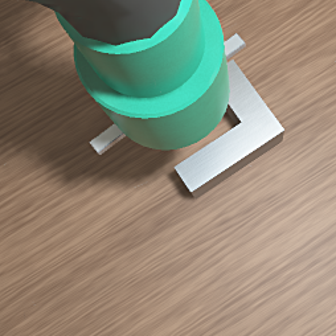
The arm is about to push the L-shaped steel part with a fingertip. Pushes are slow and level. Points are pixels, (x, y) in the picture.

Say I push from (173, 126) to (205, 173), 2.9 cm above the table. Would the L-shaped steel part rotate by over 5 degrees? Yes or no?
Yes
